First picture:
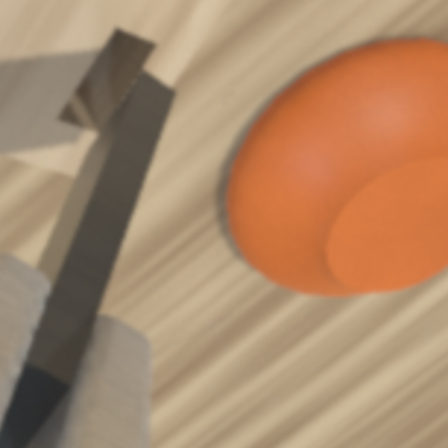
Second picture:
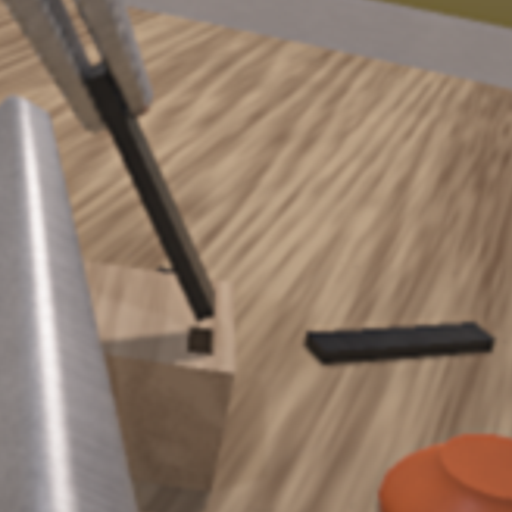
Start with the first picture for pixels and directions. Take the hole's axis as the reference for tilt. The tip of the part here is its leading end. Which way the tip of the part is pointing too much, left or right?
It points too much to the right.
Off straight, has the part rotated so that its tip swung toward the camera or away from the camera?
Away from the camera
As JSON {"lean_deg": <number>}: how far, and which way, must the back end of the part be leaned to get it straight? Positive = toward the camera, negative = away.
{"lean_deg": -24.8}
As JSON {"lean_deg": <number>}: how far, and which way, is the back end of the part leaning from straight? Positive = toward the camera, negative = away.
{"lean_deg": 24.8}
